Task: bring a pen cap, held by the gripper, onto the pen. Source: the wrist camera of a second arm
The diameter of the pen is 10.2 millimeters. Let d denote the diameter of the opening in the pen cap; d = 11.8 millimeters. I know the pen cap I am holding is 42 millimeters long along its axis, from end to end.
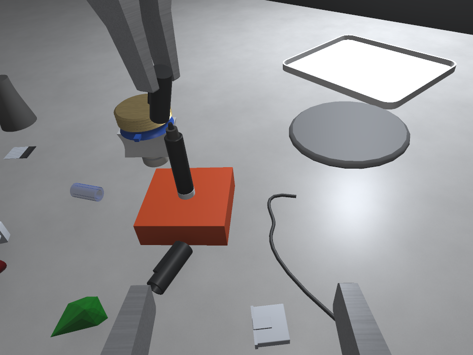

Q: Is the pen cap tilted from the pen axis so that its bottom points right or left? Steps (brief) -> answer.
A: Bottom at (159, 117)
30 mm back along its center line: (160, 85)
If it were straight, that would be at (150, 80)
The difference has a component of 8.9 px right
At about 1.44 px/mm, that's 8.9 / 1.44 = 6.2 mm
Its upper end leans asin(6.2 / 30) = 12° that way, so its bottom points left
Answer: Left
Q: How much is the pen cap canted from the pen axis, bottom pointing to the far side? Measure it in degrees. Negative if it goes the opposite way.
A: 17
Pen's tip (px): (170, 123)
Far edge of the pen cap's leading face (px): (158, 110)
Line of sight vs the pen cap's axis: 46°
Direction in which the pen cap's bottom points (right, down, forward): [-0.20, 0.60, 0.77]
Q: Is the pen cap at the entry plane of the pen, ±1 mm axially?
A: No
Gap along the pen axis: 8.4 mm
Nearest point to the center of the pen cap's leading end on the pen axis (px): (167, 113)
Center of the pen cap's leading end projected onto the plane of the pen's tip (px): (162, 126)
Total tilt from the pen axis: 20°
